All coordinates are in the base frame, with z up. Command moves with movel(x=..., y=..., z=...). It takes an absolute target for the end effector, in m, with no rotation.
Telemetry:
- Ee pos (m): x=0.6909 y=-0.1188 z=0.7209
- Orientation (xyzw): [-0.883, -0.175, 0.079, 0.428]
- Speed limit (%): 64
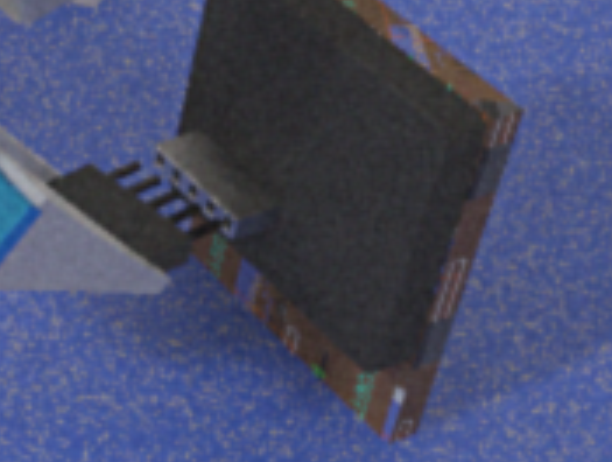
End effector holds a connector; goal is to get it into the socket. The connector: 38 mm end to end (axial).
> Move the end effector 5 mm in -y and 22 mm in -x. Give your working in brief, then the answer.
Now at x=0.6909 y=-0.1188 z=0.7209
Move by x=-0.0220 y=-0.0050 z=0.0000
x: 0.6909 - 0.0220 = 0.6689
y: -0.1188 - 0.0050 = -0.1238
z: 0.7209 + 0.0000 = 0.7209
So: movel(x=0.6689, y=-0.1238, z=0.7209)

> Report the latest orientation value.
[-0.883, -0.175, 0.079, 0.428]
